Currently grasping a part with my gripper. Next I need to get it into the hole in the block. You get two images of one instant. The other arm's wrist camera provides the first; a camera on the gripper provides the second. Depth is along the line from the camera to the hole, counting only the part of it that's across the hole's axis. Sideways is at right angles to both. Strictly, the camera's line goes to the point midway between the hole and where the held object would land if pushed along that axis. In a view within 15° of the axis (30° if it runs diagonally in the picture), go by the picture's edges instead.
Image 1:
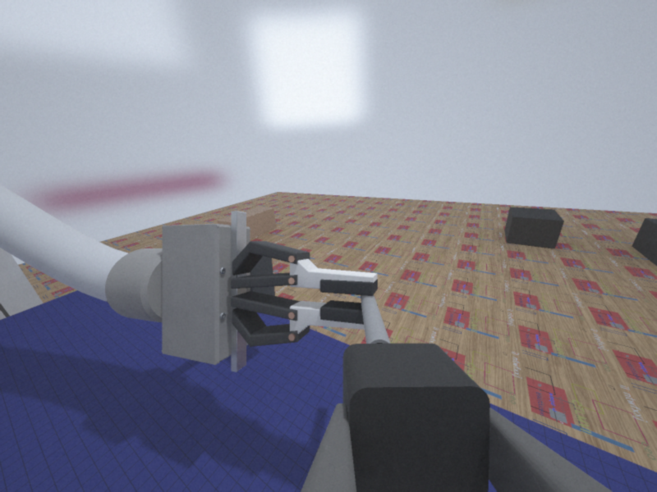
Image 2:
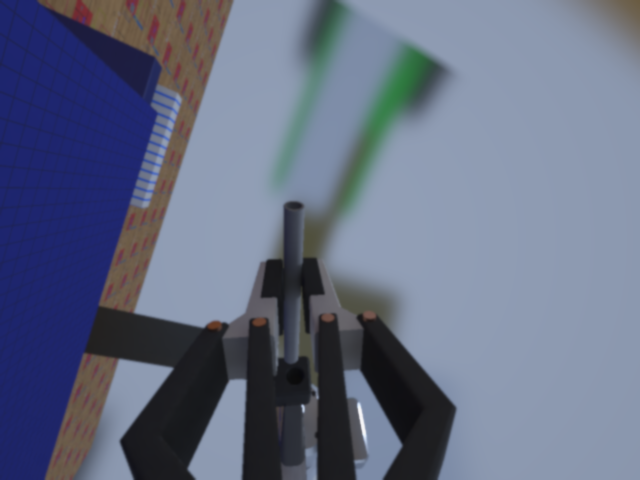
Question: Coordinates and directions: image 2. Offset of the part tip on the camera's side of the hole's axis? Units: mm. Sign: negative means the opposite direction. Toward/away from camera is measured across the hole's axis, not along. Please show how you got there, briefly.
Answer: Image 2: tip at (291,357), hole at (295,375)
Image 1: tip at (380,351), hole at (387,380)
Let g be the gap along the axis, d the offset away from image 2's camera, and s the offset to the right in image 2
s ≈ -3.0 mm
In image 2 it looks 11.0 mm out along the axis: 0.4 g + 0.92 d + 0.02 s = 11.0
In image 1 it looks 9.2 mm out along the axis: 0.56 g - 0.28 d + 0.78 s = 9.2
Solving: g = 21.9 mm, d = 2.5 mm
Answer: -2.5
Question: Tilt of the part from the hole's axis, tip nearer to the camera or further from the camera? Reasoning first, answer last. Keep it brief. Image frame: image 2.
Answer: If it were straight, the part would be seen about 27° from end-on
It's seen about 33° from end-on
Its tail end leans 33 - 27 = 6° further from the camera, so its tip points nearer to the camera
Answer: Nearer
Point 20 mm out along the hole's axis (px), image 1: (373,346)
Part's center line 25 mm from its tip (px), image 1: (374,325)
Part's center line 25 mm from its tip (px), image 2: (291,333)
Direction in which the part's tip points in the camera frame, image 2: [-0.07, 0.82, 0.57]
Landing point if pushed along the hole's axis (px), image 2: (290,371)
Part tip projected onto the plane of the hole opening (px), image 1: (397,390)
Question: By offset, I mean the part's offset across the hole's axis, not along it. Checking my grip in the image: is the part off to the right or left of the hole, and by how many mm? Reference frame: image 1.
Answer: Right, 1.4 mm
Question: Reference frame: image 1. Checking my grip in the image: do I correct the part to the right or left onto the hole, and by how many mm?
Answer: Left, 1.4 mm
